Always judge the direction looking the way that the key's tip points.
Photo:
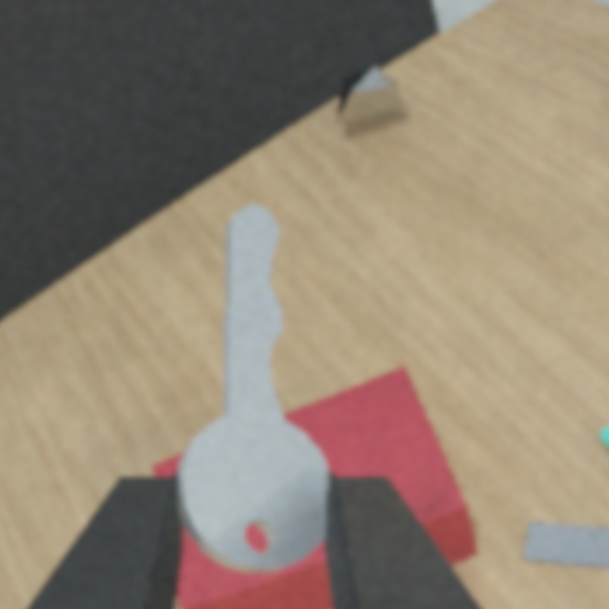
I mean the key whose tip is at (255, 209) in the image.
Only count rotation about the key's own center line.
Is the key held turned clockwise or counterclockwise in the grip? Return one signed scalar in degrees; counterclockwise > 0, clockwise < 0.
-22
